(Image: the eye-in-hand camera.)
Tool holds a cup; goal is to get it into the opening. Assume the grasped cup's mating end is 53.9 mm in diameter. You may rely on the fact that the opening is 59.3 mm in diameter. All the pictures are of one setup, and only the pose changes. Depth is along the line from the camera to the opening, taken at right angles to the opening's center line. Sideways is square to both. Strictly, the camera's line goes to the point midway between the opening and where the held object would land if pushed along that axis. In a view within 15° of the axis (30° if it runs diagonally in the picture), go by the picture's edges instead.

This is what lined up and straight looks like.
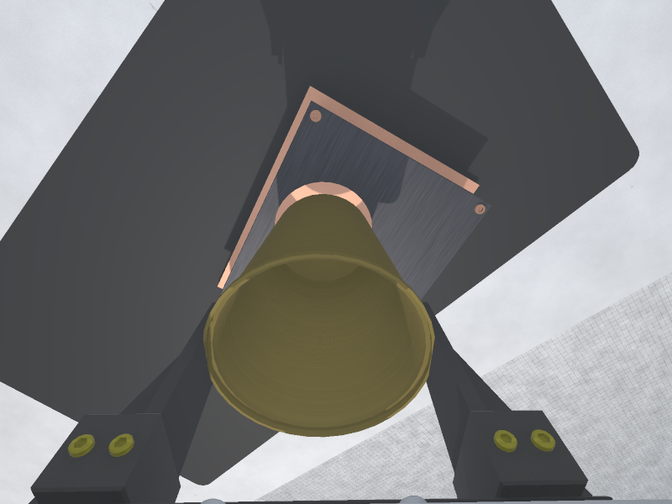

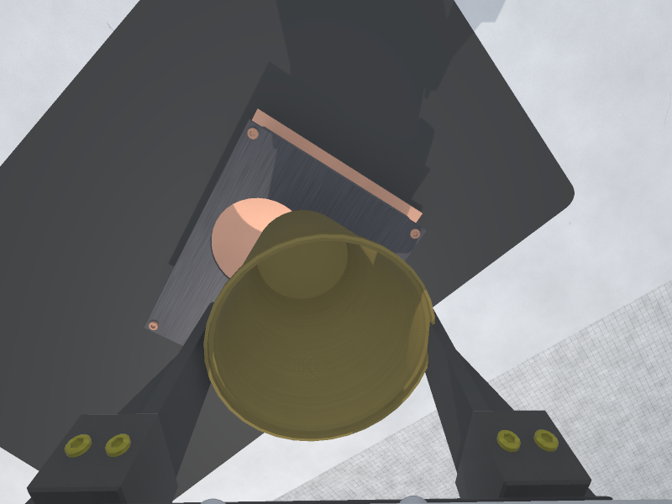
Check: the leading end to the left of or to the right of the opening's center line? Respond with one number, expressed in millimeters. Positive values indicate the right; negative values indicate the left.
25.3
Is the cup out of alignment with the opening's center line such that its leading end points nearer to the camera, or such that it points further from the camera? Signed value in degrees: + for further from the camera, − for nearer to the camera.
5
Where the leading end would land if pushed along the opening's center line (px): (304, 249)
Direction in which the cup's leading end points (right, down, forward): [-0.16, -0.29, 0.94]

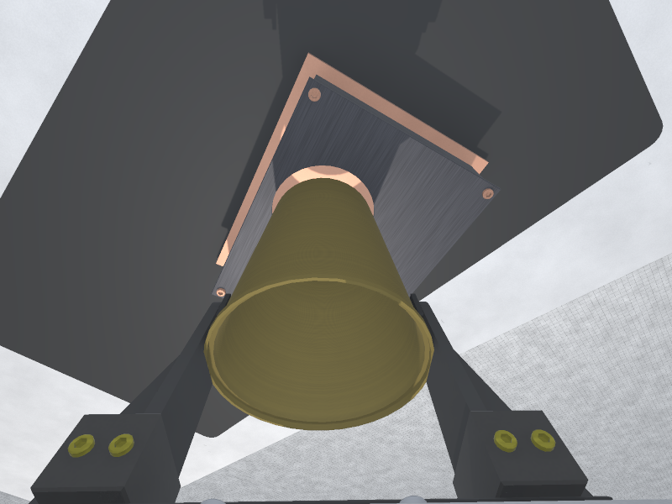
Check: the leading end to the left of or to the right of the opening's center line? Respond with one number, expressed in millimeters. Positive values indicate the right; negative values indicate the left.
0.0
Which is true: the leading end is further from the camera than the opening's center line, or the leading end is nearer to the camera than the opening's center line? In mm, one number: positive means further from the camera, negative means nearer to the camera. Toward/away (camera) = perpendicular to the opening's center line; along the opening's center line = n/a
-0.5
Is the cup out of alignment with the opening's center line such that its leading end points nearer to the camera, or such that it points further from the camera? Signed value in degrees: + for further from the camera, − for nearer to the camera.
0
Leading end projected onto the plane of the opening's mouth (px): (323, 214)
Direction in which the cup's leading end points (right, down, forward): [-0.02, -0.55, 0.83]

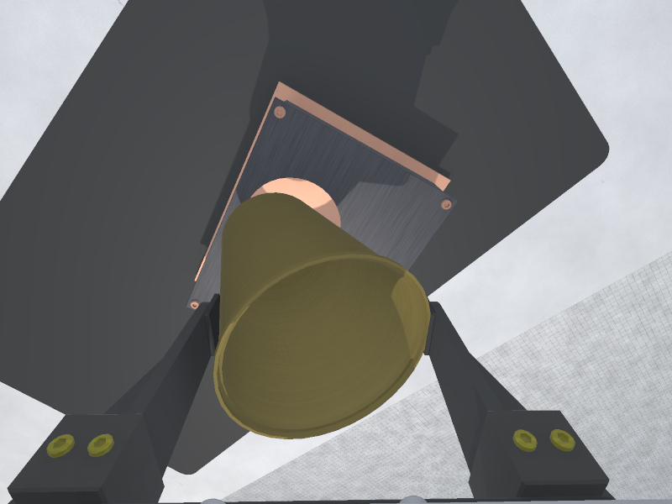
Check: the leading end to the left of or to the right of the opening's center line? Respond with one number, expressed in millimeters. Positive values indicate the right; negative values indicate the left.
-8.5
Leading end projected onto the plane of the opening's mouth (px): (278, 224)
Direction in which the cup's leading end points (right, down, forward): [-0.35, -0.42, 0.83]
